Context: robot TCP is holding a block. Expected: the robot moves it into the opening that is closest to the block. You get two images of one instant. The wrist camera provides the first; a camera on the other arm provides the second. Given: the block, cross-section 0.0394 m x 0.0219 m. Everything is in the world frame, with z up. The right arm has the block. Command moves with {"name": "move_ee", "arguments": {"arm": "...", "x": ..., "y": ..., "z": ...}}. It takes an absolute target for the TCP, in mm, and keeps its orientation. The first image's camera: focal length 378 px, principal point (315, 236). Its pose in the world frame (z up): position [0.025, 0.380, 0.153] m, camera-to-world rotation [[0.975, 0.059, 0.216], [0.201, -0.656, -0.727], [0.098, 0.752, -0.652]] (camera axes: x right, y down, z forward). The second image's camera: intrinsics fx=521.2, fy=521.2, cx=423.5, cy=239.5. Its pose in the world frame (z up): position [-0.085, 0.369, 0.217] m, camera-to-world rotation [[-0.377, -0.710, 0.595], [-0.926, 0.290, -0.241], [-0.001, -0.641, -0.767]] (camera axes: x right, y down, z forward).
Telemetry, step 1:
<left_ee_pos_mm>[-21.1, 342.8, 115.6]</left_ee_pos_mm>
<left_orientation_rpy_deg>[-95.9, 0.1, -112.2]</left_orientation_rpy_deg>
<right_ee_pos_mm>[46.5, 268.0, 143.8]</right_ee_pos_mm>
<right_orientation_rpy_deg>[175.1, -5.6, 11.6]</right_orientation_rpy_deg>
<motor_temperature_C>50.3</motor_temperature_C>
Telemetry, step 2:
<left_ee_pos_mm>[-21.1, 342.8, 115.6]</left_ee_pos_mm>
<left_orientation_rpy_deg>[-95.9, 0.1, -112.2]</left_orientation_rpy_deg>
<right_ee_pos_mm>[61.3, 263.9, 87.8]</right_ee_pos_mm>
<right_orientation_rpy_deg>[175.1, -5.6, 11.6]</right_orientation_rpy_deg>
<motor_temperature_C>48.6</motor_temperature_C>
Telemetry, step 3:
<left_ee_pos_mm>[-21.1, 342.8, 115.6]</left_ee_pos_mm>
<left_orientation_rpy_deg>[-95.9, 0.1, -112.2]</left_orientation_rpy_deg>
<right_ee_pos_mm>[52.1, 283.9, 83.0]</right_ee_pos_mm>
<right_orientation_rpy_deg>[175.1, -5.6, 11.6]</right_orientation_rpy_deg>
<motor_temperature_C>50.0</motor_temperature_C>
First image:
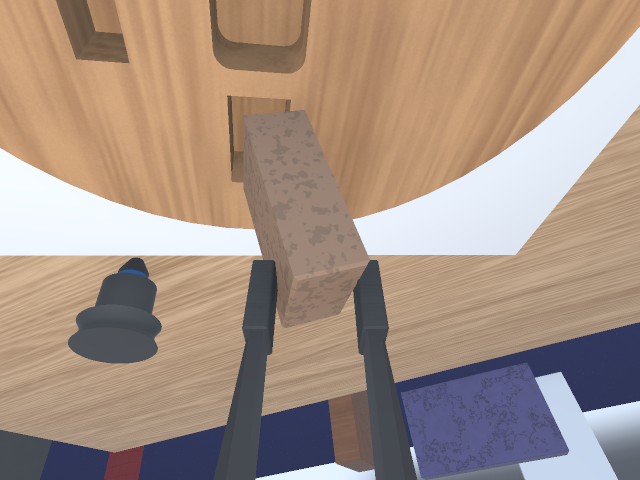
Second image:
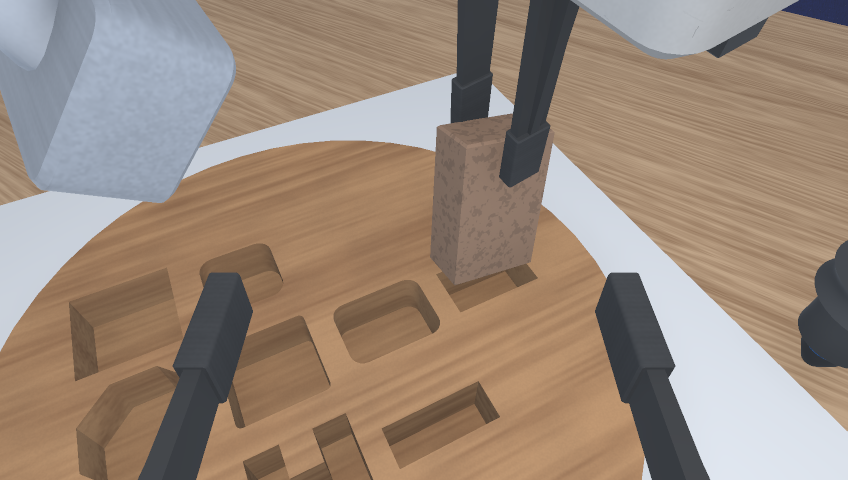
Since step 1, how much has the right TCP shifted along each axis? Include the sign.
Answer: [5.6, 15.9, -60.8]
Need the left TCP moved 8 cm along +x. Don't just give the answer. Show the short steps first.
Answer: Now at [-21.1, 342.8, 115.6]
Move by [80.0, 0.0, 0.0]
x: -21.1 + 80.0 = 58.9
y: 342.8 + 0.0 = 342.8
z: 115.6 + 0.0 = 115.6
=> {"name": "move_ee", "arguments": {"arm": "left", "x": 58.9, "y": 342.8, "z": 115.6}}
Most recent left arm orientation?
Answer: [-95.9, 0.1, -112.2]
